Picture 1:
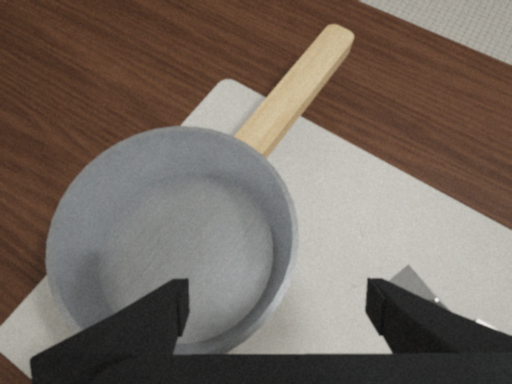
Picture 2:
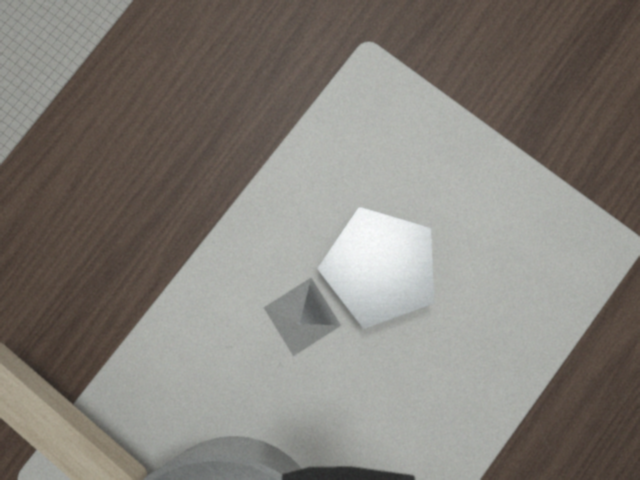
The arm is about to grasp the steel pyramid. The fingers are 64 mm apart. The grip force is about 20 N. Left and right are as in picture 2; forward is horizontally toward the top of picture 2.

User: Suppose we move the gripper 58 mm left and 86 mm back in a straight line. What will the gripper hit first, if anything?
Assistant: Nothing
